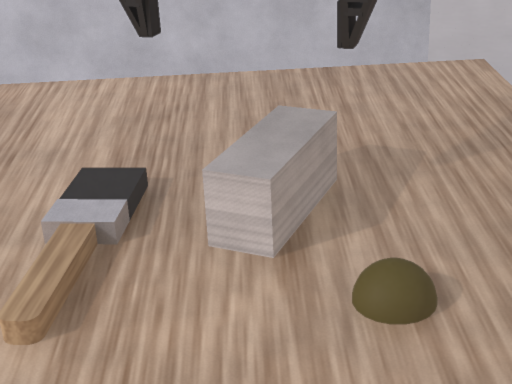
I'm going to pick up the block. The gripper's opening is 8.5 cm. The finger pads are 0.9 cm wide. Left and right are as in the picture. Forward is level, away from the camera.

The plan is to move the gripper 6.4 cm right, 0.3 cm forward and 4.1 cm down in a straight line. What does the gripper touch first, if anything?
Nothing
